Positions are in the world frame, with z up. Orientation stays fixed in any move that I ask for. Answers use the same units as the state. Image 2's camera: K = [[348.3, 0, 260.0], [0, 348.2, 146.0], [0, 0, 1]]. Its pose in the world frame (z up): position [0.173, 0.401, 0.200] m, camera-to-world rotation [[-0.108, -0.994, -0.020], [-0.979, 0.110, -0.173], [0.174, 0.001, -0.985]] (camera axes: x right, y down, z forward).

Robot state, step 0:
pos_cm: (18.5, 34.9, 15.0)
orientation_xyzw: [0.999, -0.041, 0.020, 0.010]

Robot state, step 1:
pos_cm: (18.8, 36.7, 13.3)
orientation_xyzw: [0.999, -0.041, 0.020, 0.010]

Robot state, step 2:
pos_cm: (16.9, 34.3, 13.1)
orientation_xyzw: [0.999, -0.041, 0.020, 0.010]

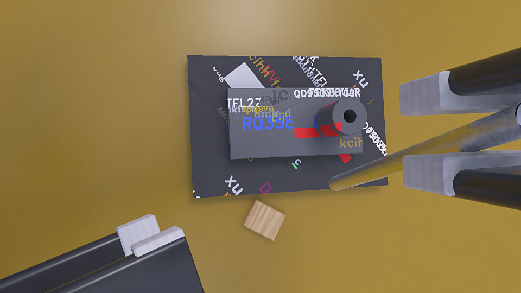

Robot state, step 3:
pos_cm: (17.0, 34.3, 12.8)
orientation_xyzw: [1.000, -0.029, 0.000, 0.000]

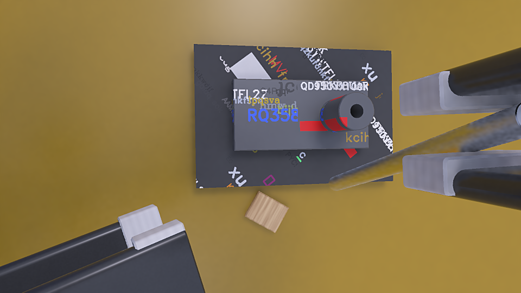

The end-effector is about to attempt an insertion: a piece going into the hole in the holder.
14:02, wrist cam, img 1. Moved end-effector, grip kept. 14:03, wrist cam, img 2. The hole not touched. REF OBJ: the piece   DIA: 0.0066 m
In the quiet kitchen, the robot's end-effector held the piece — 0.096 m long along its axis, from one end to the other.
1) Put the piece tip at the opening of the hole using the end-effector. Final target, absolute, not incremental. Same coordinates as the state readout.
(20.2, 32.6, 12.1)

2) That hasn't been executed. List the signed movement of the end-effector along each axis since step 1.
(-1.8, -2.4, -0.5)

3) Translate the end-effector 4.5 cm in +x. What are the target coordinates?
(21.5, 34.3, 12.8)

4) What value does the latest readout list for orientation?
[1.000, -0.029, 0.000, 0.000]
